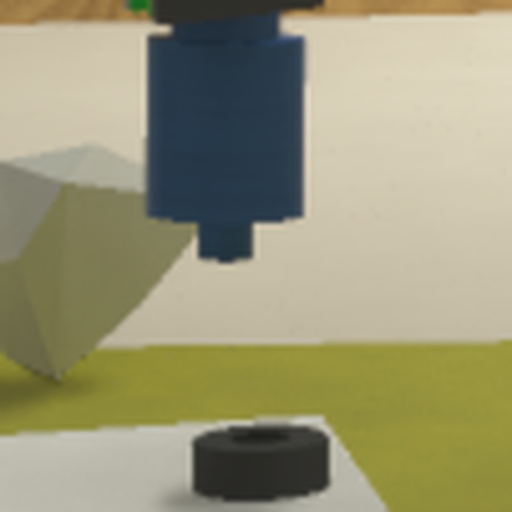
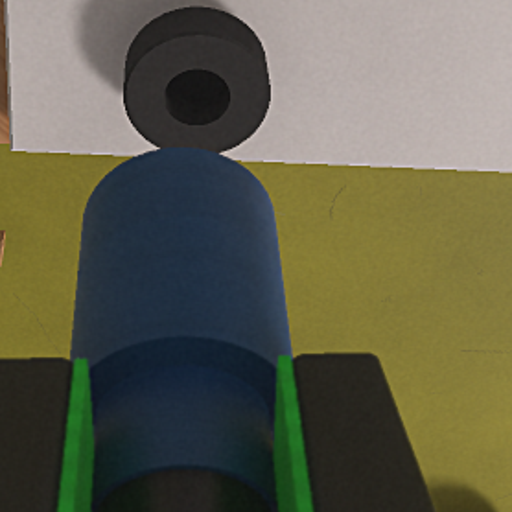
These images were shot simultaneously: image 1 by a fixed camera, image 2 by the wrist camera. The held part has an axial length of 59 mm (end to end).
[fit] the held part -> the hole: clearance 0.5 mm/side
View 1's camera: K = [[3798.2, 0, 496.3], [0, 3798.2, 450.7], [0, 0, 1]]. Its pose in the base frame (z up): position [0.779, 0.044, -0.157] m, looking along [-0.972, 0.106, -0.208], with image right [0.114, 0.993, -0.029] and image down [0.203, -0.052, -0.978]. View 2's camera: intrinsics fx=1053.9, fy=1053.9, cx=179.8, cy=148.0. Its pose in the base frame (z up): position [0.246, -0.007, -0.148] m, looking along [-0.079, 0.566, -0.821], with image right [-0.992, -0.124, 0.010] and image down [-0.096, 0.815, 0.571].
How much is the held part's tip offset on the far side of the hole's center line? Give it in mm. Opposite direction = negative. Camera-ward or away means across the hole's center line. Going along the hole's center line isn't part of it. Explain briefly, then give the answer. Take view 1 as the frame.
View 1: tip at (224, 258), hole at (260, 437)
View 2: tip at (178, 192), hole at (197, 97)
Let g be the gap along the axis, d the offset away from view 1's camera, and s the offset to the right in view 1
s ≈ -4.0 mm
In view 1 it looks 25.9 mm out along the axis: 0.98 g + 0.2 d = 25.9
In view 2 it looks -2.6 mm across the axis (right is positive): 0.98 d - 0.21 s = -2.6
Solving: g = 27.1 mm, d = -3.5 mm
Answer: -3.5

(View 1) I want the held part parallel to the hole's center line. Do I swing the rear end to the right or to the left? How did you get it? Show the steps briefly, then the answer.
Tip at (224, 258)
30 mm back along its center line: (225, 50)
If it were straight, that would be at (215, 50)
The difference has a component of 10.3 px to the right
At about 7.04 px/mm, that's 10.3 / 7.04 = 1.5 mm
Its rear end leans asin(1.5 / 30) = 3° that way, so its tip points to the left
Answer: Left

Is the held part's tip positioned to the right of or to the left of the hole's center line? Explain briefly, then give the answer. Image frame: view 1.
Tip at (224, 258), hole at (260, 437)
Gap along the axis ≈ 27.2 mm
Pushed straight in, it lands at (233, 443)
Its miss has a component of 27.3 px to the left
Scale that way ≈ 6.87 px/mm
Offset = 27.3 / 6.87 = 4.0 mm
Answer: Left
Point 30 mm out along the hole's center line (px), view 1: (251, 234)
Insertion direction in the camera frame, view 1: [0.03, 0.98, 0.21]
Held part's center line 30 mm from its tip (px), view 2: (181, 406)
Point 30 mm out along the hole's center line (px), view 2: (203, 239)
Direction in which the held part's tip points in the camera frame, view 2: [-0.01, -0.61, 0.79]
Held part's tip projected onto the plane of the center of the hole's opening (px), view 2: (176, 69)
